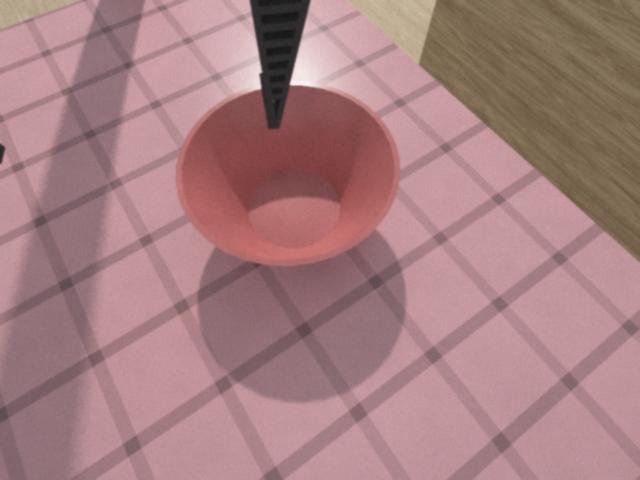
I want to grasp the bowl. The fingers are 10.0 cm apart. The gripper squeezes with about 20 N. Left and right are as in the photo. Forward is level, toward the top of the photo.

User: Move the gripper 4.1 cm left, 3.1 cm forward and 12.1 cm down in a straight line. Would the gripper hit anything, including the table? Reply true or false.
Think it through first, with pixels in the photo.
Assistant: Path of the gripper's tip: (138, 138) to (164, 218)
Height above the table: 12.5 cm to 0.3 cm
After 11.9 cm, a finger hits the bowl at (236, 198).
Answer: true
